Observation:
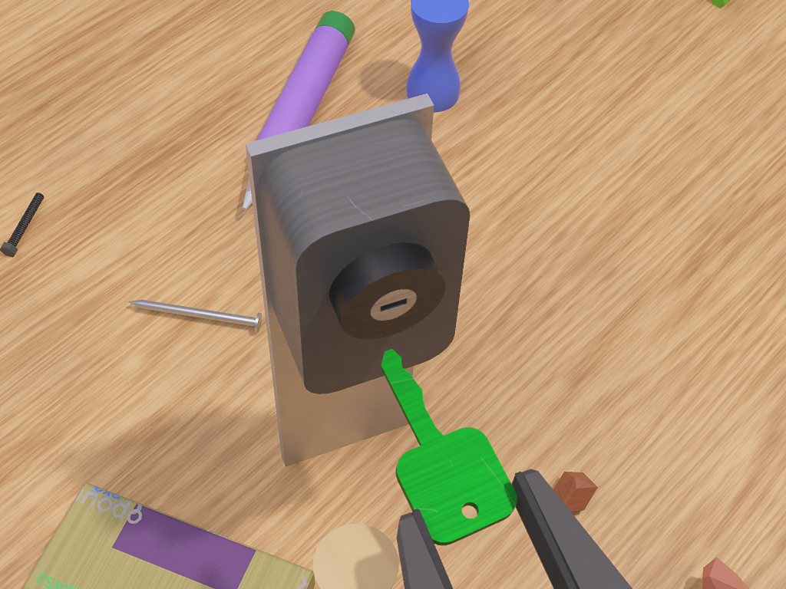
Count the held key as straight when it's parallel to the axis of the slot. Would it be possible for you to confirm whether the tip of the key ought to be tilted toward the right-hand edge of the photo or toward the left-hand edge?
It ought to be tilted toward the right-hand edge.
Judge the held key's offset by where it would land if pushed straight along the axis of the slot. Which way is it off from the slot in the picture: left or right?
Left
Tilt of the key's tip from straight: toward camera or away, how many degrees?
Toward, 8.6°
